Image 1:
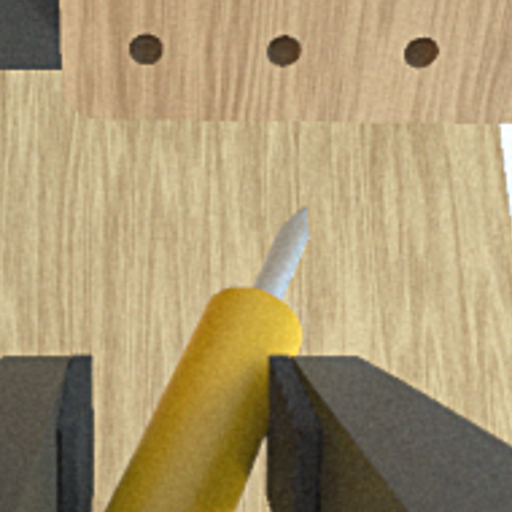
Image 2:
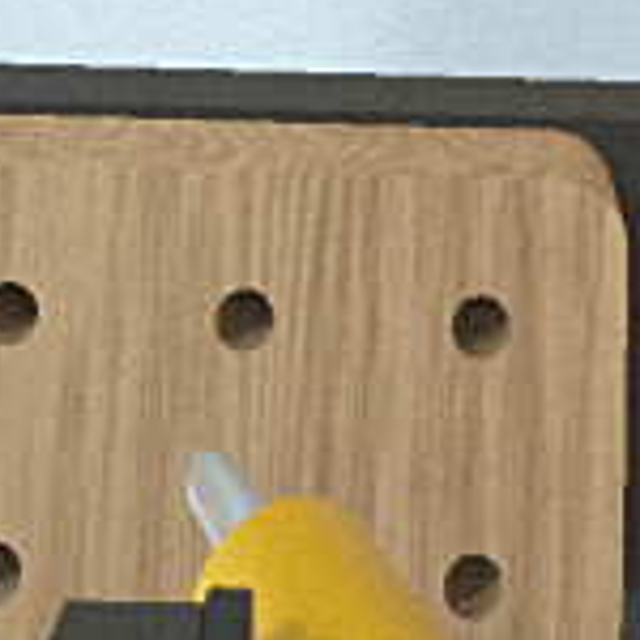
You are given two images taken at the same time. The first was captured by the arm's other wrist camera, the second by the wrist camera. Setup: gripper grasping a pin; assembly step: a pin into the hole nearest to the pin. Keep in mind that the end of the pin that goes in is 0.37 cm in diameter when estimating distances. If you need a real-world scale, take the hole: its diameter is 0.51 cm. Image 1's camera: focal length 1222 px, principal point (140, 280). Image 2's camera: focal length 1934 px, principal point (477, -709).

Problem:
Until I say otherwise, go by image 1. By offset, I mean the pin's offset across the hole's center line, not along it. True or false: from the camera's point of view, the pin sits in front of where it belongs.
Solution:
False
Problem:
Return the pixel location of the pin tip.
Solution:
(304, 208)
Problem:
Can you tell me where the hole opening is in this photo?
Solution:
(283, 51)
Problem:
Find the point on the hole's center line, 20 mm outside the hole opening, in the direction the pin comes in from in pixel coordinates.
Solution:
(297, 124)
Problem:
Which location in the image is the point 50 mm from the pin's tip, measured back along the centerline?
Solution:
(174, 504)
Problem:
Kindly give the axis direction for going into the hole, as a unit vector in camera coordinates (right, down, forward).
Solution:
[0.00, -0.63, 0.78]
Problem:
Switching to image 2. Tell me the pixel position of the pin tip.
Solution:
(196, 451)
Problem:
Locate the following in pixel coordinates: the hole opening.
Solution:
(244, 320)
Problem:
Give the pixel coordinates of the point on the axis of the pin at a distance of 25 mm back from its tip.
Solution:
(296, 621)
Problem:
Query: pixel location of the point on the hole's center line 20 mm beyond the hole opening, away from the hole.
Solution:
(215, 414)
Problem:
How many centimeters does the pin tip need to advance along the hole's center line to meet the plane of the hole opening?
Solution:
3.47 cm
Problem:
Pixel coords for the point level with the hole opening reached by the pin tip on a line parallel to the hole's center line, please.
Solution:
(250, 280)
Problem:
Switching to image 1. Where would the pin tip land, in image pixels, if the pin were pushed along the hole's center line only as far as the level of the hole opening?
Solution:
(279, 70)
